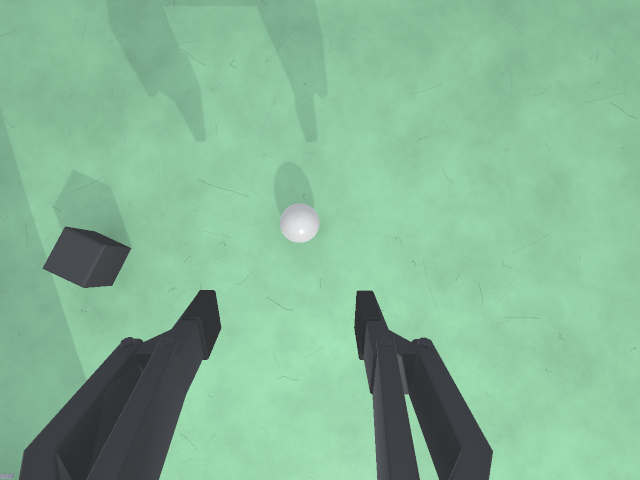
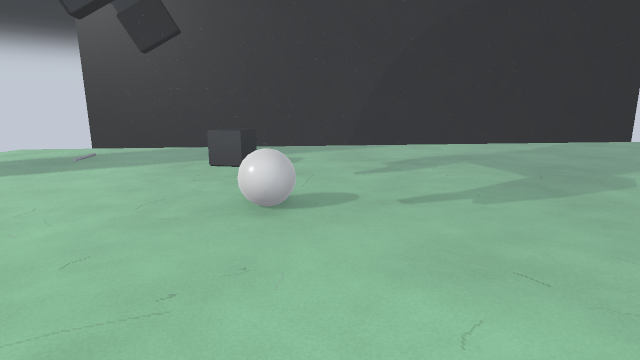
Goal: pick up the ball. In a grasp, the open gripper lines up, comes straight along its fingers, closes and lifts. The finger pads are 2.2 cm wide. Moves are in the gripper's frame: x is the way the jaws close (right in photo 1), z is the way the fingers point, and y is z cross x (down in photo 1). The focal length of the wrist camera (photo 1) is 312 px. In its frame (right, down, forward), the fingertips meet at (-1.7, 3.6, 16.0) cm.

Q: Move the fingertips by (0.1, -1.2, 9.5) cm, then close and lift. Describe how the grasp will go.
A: It's held firmly, and lifts cleanly.
